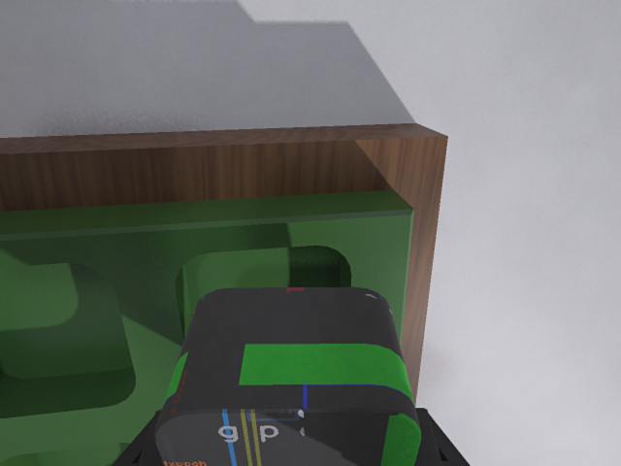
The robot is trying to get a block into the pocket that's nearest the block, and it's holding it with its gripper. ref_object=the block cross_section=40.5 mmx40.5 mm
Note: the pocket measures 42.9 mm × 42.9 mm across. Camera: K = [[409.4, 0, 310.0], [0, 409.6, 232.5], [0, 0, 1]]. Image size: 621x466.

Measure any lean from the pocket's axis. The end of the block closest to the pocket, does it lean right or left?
It leans right.
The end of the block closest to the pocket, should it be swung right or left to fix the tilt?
It should be swung left.
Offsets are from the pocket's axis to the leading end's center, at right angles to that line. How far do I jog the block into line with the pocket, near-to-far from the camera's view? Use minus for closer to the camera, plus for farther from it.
+1.5 mm
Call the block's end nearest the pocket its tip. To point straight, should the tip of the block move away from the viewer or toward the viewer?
away
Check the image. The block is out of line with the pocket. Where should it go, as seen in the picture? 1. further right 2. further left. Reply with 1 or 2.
2
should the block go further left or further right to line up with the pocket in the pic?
further left
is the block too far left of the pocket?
no
